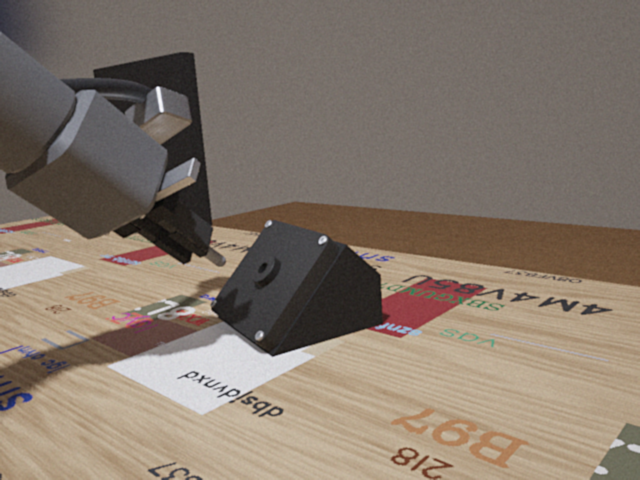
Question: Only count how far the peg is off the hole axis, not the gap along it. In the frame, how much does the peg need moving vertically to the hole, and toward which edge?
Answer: 14.2 mm, toward the top edge
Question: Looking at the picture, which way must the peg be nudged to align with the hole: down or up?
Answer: Up
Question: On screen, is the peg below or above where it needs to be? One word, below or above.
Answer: below
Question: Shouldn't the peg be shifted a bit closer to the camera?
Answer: Yes
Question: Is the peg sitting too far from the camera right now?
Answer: Yes
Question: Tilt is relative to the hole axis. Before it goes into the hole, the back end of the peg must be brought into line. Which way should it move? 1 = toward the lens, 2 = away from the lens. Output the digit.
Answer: 2
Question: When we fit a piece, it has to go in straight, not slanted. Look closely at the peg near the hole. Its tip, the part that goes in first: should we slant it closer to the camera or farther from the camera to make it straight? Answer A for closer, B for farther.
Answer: A
